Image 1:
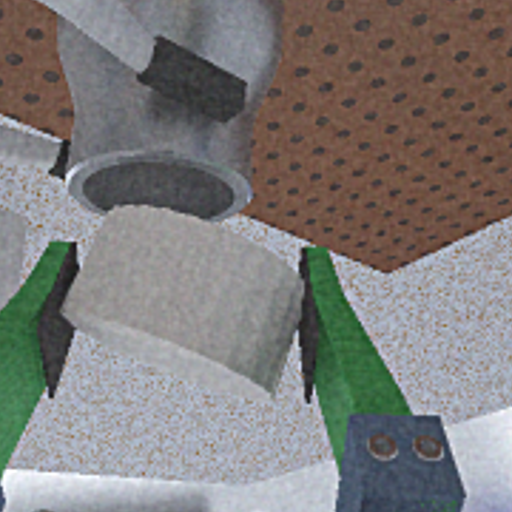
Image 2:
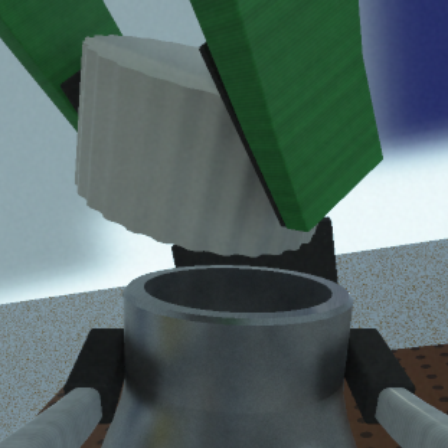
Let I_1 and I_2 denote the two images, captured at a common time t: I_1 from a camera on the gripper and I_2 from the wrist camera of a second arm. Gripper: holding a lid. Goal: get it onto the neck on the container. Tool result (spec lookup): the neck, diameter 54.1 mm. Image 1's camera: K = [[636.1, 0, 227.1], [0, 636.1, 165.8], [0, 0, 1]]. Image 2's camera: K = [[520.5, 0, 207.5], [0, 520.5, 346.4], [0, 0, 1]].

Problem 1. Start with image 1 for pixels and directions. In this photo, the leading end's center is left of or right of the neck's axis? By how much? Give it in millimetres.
right, 14 mm

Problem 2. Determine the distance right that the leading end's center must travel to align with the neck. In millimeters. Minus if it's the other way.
-14

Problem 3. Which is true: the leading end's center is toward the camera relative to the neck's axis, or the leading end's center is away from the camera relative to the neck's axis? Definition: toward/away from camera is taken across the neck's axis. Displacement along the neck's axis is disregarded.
toward

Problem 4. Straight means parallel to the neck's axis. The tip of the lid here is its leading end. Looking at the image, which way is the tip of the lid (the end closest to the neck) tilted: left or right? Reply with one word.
right
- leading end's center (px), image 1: [205, 258]
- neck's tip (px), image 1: [159, 196]
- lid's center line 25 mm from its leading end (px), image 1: [170, 345]
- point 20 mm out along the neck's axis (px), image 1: [154, 262]
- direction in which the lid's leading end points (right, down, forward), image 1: [0.35, -0.84, 0.42]
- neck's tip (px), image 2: [237, 286]
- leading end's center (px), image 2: [198, 198]
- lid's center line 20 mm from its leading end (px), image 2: [215, 112]
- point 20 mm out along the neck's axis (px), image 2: [241, 199]
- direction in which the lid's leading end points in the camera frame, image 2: [-0.20, 0.79, 0.58]
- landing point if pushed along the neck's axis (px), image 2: [197, 276]
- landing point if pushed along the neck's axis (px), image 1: [207, 193]

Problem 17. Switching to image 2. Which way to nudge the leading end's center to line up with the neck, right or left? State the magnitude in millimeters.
right, 10 mm

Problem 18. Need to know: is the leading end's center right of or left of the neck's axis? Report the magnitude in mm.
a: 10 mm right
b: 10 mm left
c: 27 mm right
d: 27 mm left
b

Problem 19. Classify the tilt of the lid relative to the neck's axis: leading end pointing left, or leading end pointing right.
left
